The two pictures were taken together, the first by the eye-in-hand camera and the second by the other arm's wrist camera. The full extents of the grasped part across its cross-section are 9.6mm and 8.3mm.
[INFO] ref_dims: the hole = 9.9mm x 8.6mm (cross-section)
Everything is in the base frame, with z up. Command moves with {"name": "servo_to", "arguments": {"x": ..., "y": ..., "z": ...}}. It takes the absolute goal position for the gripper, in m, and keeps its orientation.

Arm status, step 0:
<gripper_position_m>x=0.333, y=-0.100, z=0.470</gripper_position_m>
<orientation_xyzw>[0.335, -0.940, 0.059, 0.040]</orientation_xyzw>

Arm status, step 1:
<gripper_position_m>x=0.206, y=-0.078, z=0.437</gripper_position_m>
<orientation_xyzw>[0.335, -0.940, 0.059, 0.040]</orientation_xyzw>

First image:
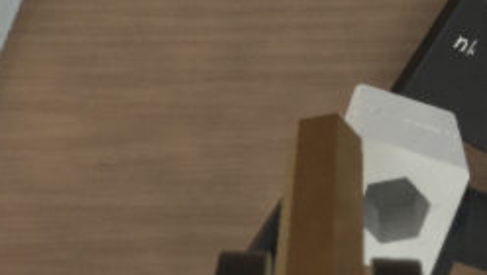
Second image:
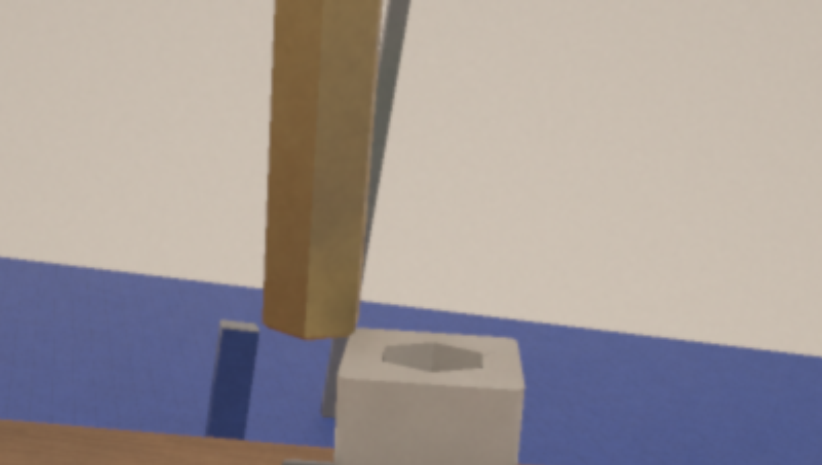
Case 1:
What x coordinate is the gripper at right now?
0.206 m

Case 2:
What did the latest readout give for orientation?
[0.335, -0.940, 0.059, 0.040]

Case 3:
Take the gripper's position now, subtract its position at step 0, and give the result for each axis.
x=-0.127, y=0.022, z=-0.033
